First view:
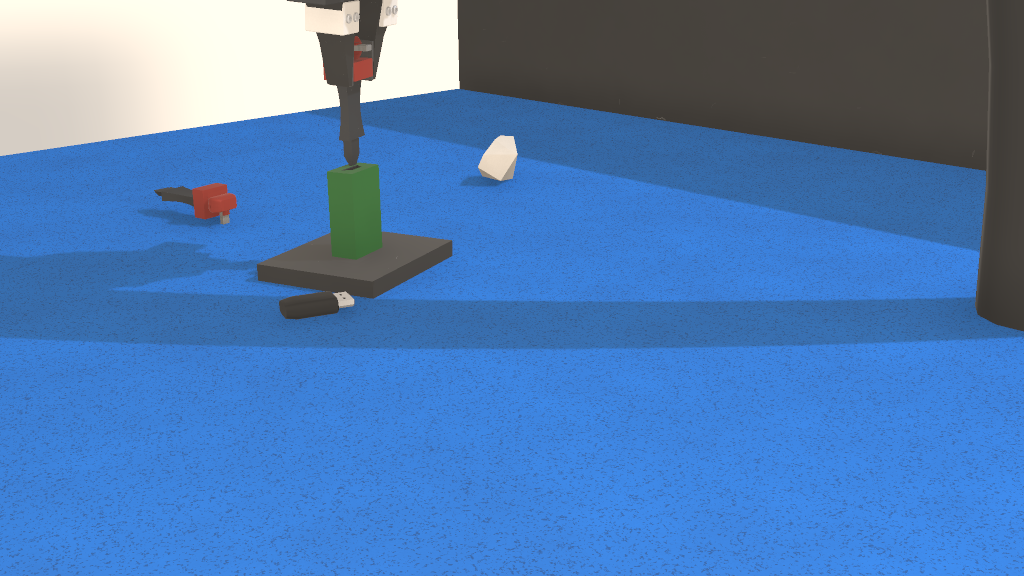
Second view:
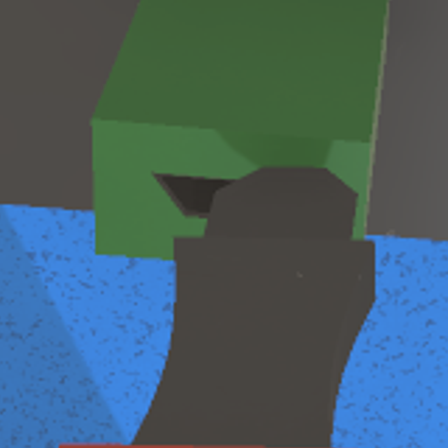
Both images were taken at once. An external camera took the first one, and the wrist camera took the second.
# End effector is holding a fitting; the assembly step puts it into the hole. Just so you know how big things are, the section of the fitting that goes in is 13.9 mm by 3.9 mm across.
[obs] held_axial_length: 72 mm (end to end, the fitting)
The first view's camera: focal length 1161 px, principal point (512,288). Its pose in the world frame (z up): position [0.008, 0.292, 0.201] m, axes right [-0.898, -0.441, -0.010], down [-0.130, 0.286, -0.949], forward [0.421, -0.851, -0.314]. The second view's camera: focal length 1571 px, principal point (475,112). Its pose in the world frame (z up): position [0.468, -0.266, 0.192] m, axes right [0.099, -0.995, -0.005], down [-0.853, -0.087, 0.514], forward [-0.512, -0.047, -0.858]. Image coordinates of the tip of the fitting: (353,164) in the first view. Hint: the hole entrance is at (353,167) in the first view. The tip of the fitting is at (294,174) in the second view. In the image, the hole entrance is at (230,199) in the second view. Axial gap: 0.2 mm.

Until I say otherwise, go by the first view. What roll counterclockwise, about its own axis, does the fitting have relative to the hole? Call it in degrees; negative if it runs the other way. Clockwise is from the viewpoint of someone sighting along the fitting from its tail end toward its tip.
5
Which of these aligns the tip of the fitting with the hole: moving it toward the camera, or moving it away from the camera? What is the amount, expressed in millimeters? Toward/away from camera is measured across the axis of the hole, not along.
Toward, 8 mm
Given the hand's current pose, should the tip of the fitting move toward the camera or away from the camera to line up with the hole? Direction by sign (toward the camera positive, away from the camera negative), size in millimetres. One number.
8
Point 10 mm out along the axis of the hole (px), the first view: (352,150)
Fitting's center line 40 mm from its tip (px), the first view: (349,95)
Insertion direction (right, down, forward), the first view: [0.01, 0.95, 0.31]
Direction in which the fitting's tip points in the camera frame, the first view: [0.01, 0.95, 0.32]
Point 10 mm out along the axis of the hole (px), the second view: (215,258)
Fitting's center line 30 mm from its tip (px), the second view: (254,369)
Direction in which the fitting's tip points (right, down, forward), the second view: [0.02, -0.52, 0.86]
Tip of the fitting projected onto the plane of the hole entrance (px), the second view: (295,173)
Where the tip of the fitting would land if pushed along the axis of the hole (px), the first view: (353,165)
